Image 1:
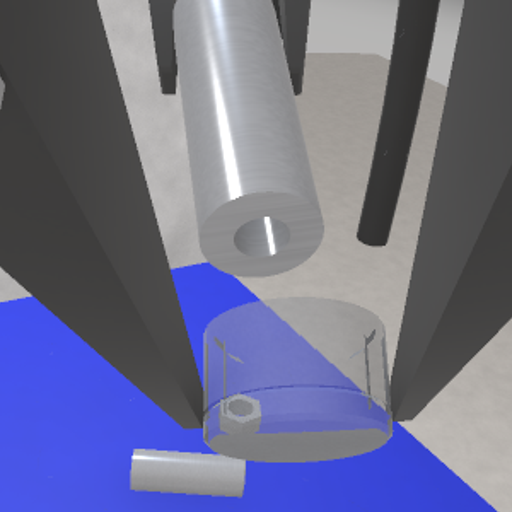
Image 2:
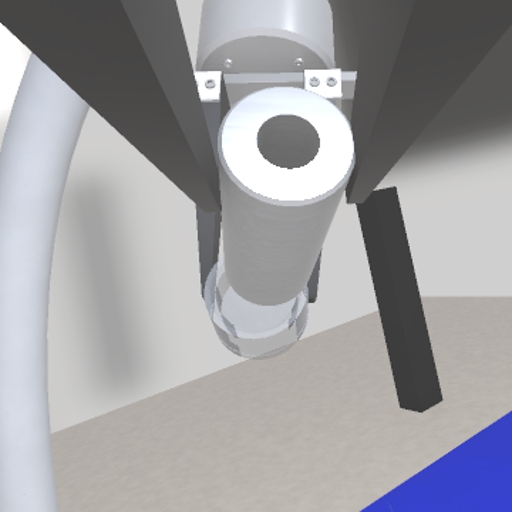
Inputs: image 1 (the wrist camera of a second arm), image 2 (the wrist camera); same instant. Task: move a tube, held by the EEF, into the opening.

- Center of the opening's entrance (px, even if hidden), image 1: (294, 337)
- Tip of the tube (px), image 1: (262, 238)
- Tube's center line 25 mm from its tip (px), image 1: (248, 160)
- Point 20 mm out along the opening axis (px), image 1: (291, 255)
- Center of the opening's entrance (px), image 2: (255, 288)
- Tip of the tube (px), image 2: (268, 262)
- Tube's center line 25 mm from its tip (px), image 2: (273, 235)
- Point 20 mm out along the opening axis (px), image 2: (250, 263)
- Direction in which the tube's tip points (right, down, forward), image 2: [-0.13, 0.44, 0.89]
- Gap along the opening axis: 26.7 mm
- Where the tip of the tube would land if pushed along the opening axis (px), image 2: (273, 296)
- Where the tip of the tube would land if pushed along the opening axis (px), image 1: (264, 344)

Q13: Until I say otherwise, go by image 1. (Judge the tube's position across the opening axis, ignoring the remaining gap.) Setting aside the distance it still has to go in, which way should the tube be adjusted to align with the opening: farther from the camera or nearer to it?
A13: Nearer

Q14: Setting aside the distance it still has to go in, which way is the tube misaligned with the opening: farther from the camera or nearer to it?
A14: Farther

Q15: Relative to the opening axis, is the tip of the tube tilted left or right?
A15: Right

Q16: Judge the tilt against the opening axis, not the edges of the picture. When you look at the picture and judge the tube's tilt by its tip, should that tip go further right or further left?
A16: The tip should go further left.

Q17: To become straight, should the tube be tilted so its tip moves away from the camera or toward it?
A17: It should be tilted so its tip moves away from the camera.

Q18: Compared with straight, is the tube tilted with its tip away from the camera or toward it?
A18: It's tilted with its tip toward the camera.

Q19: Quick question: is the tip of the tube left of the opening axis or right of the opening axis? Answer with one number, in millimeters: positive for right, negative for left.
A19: -6.7

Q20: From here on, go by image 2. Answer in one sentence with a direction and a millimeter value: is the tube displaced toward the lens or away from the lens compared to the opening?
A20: It is displaced 4.5 mm toward the lens.

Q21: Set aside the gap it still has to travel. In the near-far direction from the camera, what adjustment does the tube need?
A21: Move it farther from the camera.
